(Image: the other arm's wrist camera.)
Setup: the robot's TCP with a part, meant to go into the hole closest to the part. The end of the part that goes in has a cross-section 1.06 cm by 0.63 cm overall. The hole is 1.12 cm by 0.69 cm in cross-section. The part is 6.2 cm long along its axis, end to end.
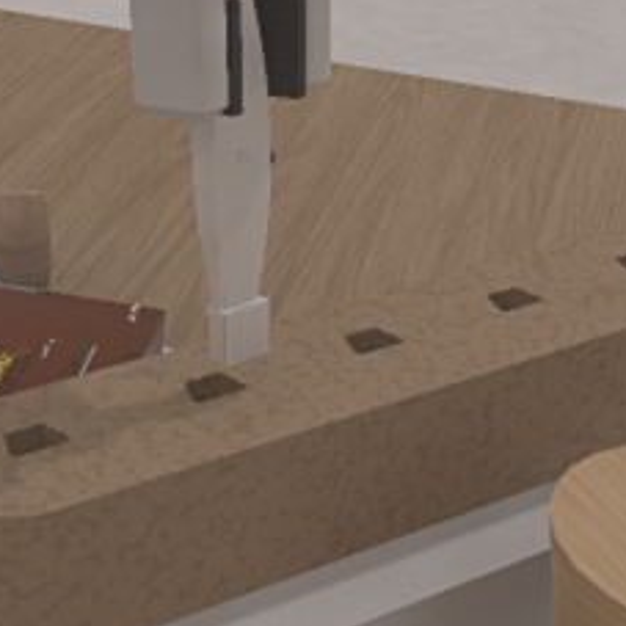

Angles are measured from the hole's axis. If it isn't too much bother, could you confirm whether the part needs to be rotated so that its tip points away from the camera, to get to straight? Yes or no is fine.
Yes
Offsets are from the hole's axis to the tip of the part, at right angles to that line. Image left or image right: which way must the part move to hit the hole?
Image left
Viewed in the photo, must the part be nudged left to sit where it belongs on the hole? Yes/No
Yes
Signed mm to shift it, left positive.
3.6 mm
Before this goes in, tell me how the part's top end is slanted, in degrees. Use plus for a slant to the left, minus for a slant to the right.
+8°
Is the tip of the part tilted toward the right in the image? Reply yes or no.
yes
